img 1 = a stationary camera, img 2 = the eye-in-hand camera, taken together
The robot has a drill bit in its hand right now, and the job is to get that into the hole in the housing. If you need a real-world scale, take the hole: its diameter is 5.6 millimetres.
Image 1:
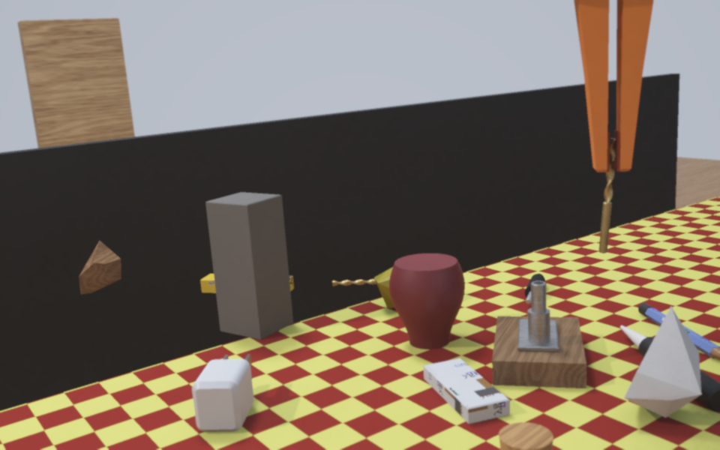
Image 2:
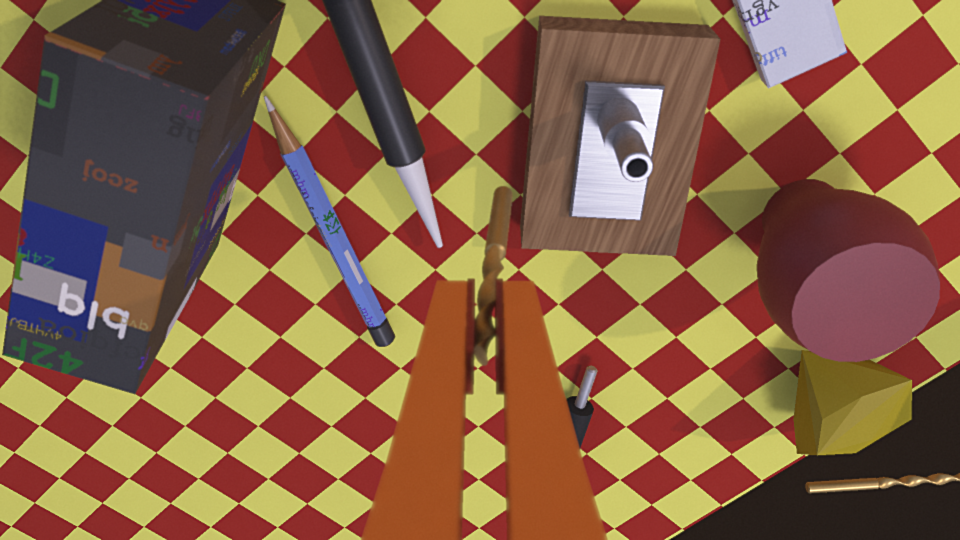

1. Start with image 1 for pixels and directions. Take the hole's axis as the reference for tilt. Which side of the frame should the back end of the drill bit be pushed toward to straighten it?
Left
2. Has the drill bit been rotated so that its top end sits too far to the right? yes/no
yes
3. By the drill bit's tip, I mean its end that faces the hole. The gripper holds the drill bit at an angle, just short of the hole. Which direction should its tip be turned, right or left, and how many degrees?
Right, 4 degrees
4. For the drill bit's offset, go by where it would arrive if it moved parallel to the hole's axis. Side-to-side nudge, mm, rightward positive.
-33.5 mm
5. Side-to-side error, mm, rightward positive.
33.5 mm
